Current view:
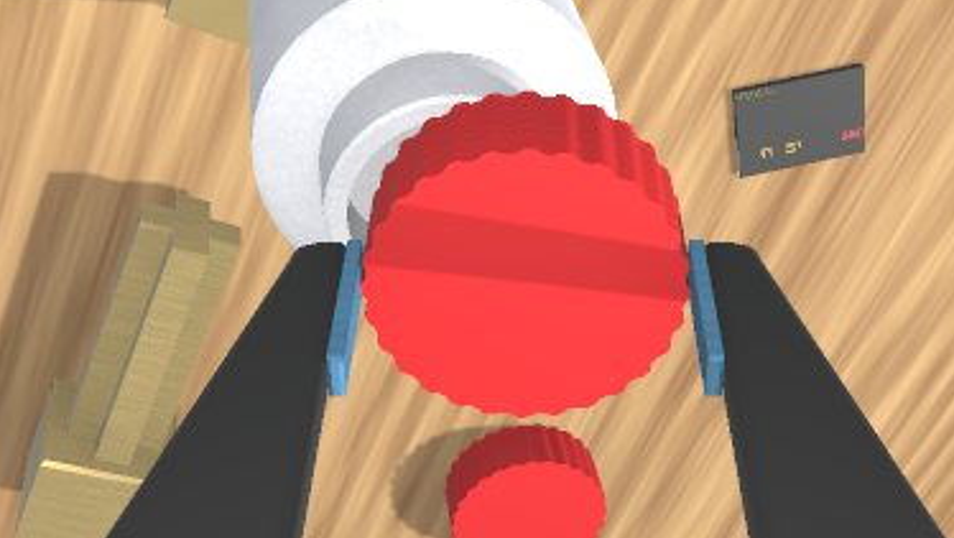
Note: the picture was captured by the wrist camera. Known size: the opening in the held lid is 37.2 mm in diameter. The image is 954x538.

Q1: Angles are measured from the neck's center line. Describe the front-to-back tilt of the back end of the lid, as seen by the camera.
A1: Leaning toward the camera
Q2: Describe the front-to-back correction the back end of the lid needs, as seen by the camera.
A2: Leaning away from the camera
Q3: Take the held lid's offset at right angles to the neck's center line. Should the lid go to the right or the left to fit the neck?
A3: It should go to the left.
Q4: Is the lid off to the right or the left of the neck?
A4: It's off to the right.
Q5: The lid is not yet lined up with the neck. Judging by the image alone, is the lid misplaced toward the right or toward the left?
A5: Toward the right
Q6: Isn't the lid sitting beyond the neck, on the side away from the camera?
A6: Yes
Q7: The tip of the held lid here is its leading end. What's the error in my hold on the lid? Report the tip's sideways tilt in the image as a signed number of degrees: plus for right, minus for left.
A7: 9°
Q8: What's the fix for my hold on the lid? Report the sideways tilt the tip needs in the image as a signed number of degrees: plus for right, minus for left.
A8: -9°
